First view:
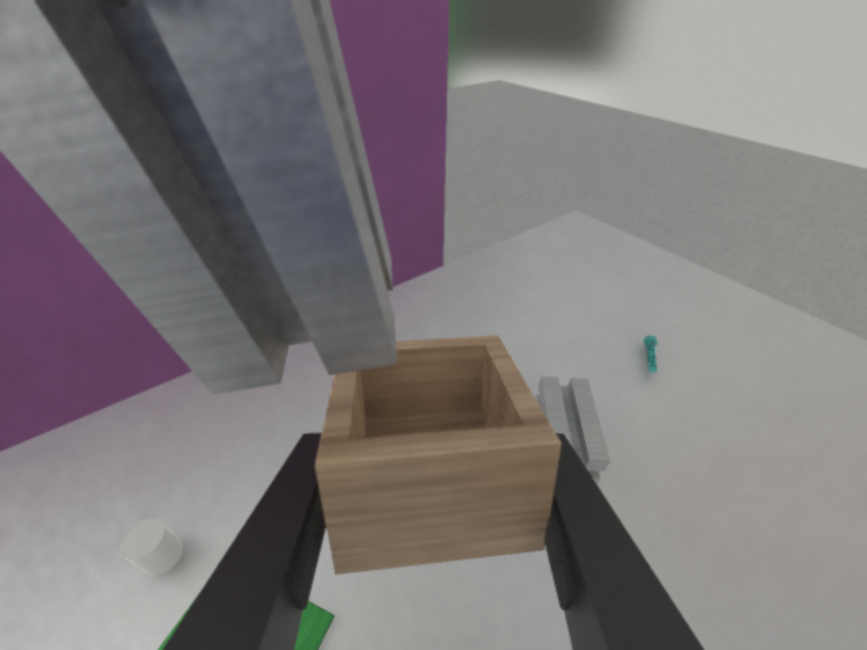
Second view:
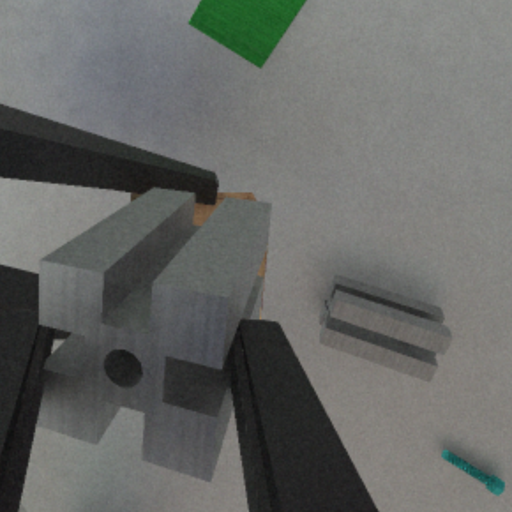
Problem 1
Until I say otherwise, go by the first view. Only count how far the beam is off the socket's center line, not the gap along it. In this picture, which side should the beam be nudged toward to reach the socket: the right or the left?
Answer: It should be nudged toward the right.
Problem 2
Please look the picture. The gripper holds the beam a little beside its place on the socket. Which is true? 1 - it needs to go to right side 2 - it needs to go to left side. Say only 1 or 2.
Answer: 1
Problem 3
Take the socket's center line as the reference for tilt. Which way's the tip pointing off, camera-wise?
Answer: Away from the camera.
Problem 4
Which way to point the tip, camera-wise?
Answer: Toward the camera.
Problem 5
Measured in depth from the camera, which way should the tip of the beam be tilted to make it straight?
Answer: Toward the camera
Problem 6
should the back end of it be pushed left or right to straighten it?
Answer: right
